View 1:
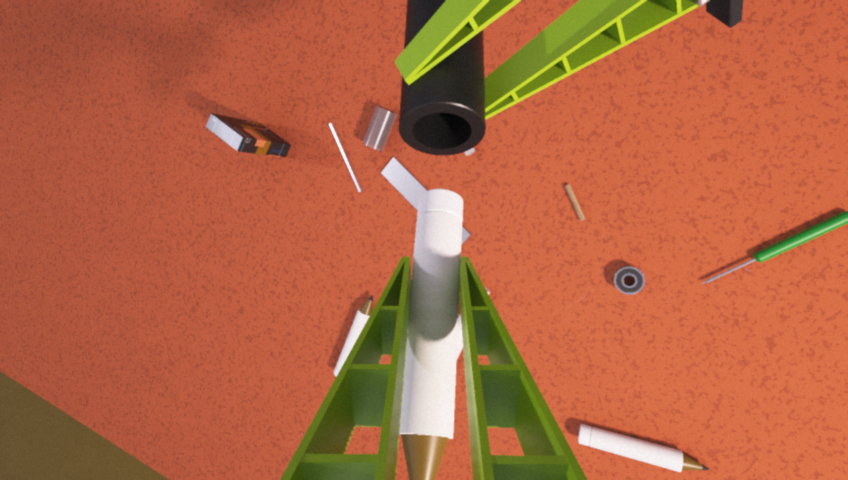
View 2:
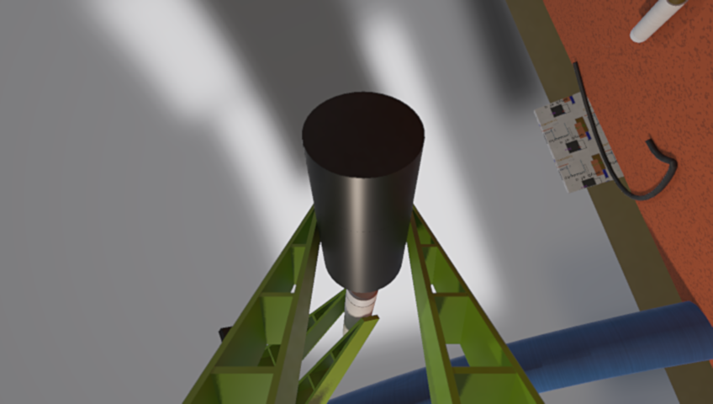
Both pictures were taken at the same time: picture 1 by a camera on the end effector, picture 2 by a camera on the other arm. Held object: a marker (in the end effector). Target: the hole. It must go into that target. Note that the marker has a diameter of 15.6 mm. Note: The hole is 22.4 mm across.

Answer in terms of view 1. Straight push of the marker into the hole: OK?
No. Tilt the marker's back end 2 degrees right and 4 degrees away from the camera, pivoting on its leading end. Then guide it straight in.
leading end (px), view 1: [441, 199]
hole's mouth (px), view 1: [442, 131]
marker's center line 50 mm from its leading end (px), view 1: [431, 340]
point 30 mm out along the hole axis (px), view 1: [440, 202]
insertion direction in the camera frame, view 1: [0.03, -0.92, 0.40]
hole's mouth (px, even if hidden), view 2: [363, 255]
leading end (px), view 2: [363, 284]
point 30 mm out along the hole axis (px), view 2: [363, 285]
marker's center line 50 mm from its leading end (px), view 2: [357, 319]
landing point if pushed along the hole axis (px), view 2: [363, 256]
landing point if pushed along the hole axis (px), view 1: [442, 131]

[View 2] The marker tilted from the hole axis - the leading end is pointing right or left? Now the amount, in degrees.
right, 4 degrees

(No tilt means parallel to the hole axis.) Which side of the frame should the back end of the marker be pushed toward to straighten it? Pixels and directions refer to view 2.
Right
